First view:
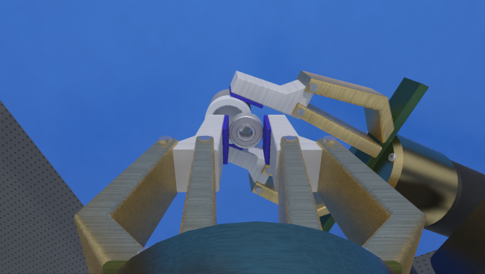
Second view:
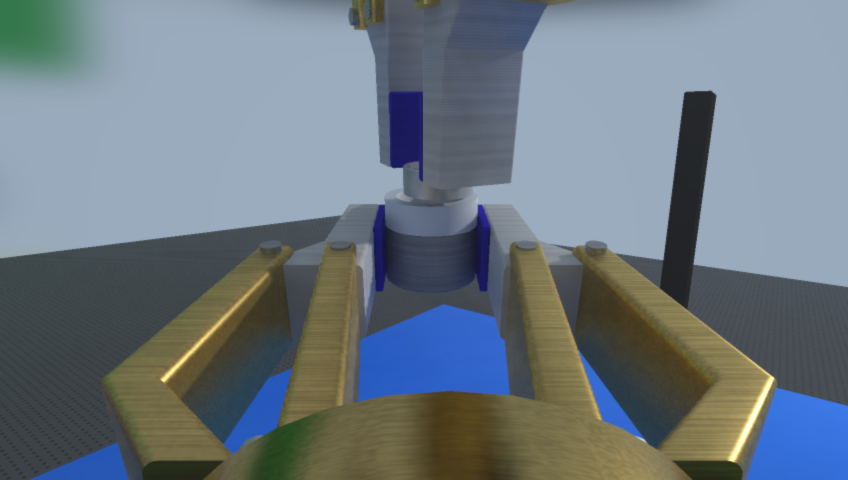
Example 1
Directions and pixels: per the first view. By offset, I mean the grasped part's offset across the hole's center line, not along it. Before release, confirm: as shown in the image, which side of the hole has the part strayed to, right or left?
Right
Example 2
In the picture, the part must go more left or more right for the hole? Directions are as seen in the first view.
More left
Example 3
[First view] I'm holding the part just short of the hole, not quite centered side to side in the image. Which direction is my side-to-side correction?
Leftward.
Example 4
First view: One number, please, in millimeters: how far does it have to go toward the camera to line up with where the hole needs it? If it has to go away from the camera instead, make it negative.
+1.8 mm
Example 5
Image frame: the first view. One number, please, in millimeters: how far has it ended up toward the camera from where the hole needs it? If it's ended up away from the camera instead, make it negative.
-1.8 mm
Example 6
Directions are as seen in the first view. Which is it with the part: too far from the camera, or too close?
Too far from the camera, 1.8 mm.
